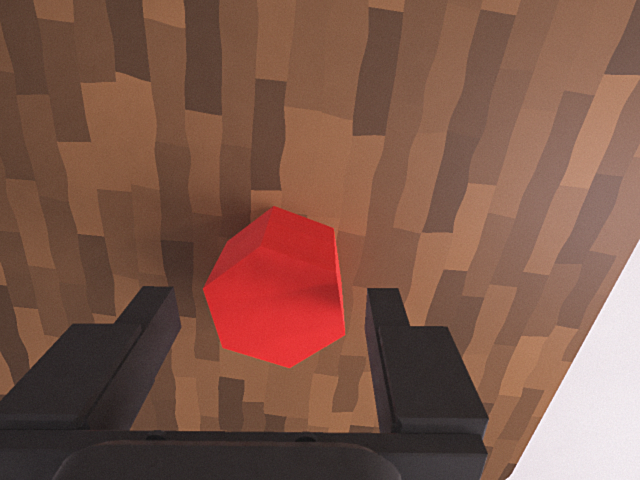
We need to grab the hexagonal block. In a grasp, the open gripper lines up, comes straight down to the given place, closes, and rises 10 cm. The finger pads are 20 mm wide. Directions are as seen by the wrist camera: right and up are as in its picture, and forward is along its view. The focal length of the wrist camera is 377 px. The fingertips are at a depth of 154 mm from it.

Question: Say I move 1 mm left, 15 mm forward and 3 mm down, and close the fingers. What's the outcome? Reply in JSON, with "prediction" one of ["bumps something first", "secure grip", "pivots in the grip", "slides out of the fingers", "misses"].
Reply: {"prediction": "secure grip"}

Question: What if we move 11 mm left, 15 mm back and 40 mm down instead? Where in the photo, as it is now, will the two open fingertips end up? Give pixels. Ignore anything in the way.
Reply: (134, 419) and (341, 421)

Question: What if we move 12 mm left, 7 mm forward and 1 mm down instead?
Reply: (156, 305) and (334, 306)

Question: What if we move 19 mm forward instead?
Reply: (194, 297) and (360, 298)

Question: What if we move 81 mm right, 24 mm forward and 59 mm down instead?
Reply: (370, 421) and (532, 423)
